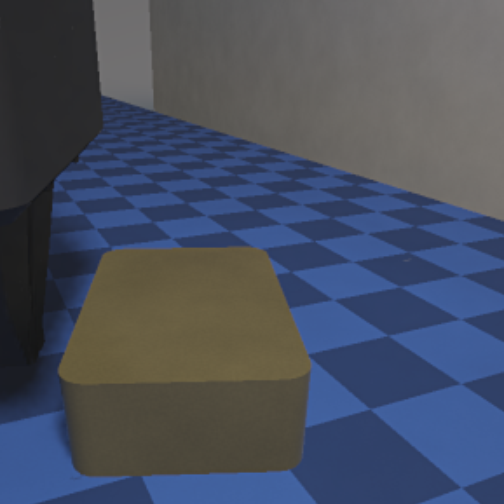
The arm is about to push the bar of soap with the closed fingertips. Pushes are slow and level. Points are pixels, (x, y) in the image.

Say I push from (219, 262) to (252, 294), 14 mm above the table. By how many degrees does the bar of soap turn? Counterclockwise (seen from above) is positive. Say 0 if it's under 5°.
-17
